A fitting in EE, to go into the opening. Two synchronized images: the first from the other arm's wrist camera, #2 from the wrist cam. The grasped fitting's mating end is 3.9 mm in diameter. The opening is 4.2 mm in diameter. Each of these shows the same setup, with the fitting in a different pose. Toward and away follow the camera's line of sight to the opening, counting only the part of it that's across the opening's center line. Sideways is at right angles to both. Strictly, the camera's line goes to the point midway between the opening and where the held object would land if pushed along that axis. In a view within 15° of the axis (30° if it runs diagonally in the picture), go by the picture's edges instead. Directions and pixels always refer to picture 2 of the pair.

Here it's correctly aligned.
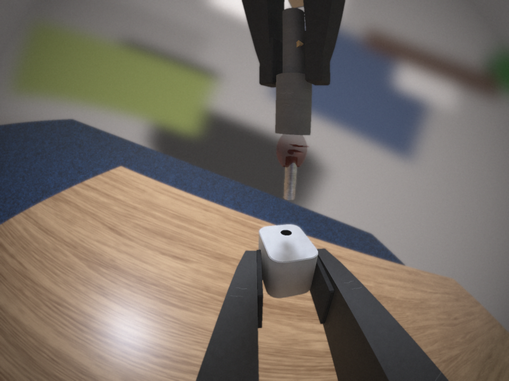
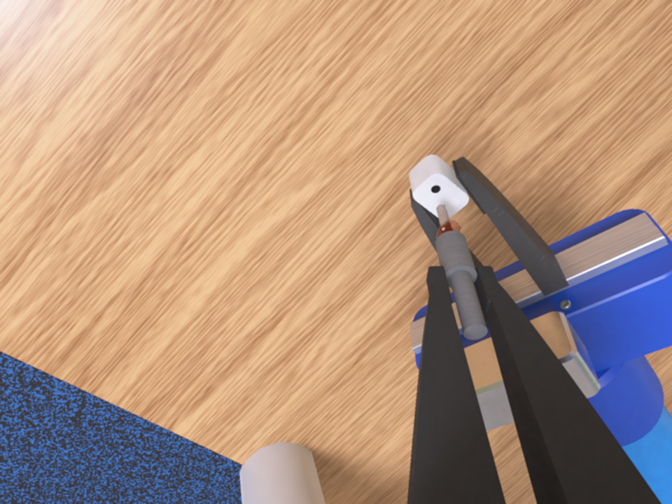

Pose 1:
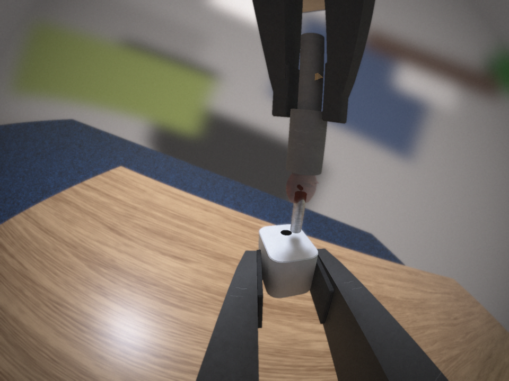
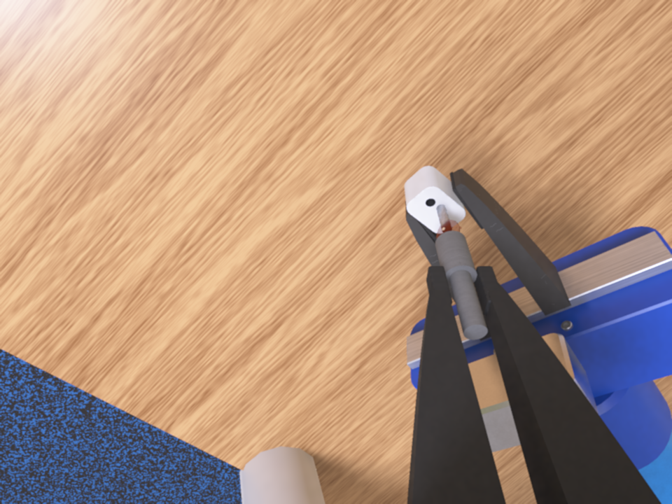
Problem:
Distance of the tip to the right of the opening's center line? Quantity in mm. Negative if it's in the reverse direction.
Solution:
4
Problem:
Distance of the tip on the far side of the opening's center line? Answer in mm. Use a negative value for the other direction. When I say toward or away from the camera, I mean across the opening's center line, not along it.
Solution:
2
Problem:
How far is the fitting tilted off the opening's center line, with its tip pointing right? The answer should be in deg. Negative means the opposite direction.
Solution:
-2

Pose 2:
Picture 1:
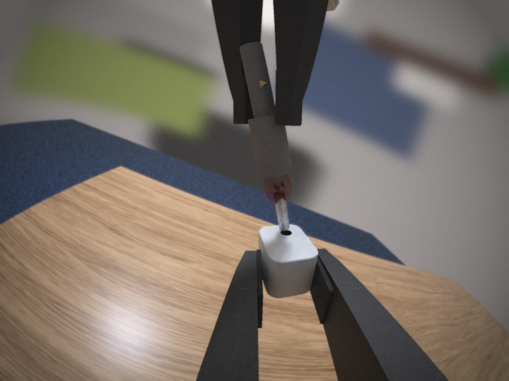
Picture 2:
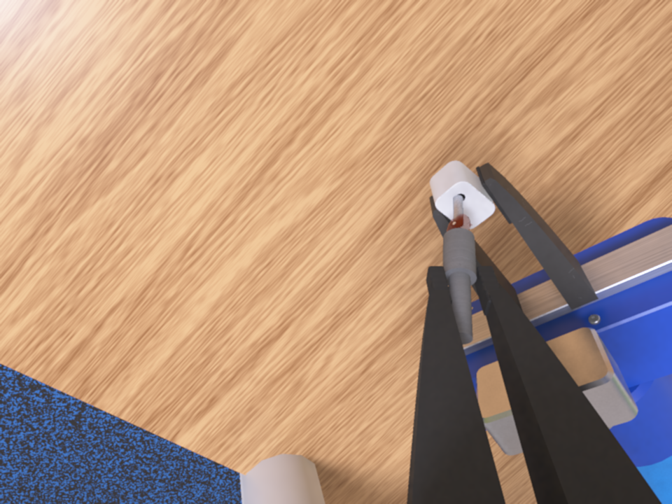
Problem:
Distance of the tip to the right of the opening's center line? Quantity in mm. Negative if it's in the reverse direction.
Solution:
-1
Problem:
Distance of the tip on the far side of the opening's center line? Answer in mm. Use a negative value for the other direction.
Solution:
-1
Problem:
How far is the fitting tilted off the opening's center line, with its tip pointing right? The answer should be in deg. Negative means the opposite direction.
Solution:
11

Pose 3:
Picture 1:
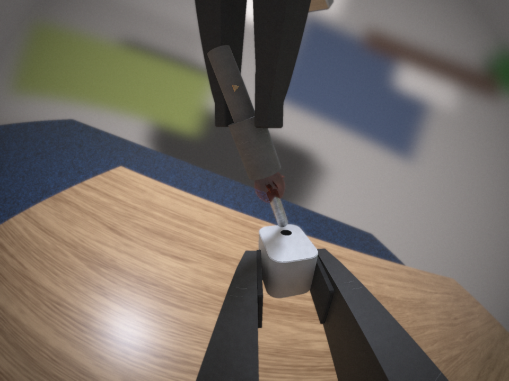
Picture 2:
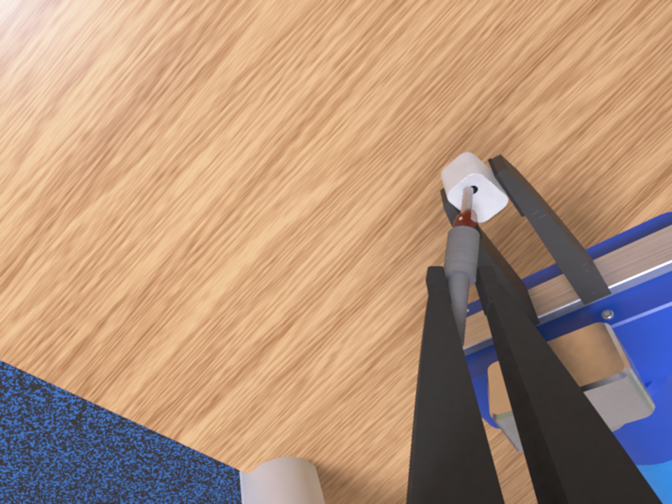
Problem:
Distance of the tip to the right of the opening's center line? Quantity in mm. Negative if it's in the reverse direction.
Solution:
-1
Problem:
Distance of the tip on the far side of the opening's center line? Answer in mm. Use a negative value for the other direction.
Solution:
-2
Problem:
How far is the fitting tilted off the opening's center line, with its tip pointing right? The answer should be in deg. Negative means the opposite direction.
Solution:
19

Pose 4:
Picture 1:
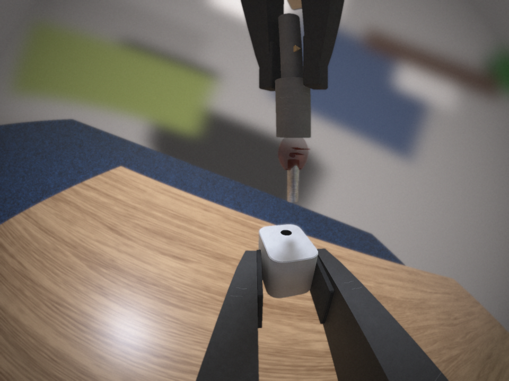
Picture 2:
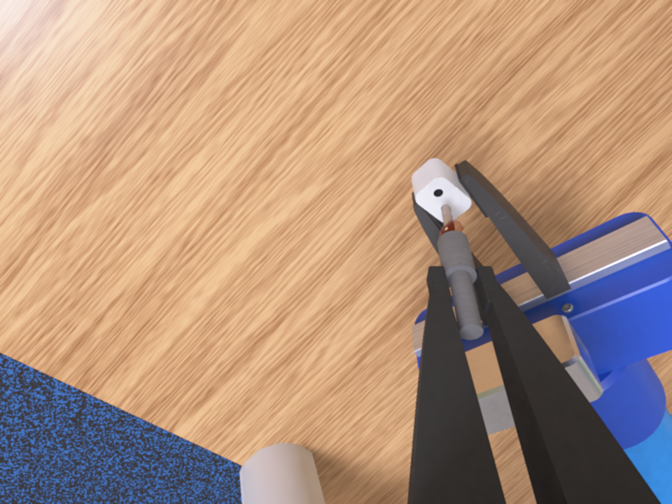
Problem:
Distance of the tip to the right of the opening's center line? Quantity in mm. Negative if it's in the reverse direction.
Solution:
1
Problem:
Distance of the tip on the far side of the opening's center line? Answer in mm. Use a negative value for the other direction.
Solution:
-1
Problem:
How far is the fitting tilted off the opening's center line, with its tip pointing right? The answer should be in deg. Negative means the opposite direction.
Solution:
3
